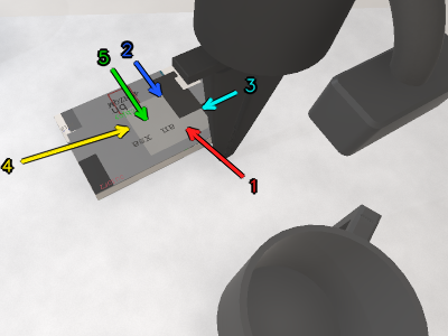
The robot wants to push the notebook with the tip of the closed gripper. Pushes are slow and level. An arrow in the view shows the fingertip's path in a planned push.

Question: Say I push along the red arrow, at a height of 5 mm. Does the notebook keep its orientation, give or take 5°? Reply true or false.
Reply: false
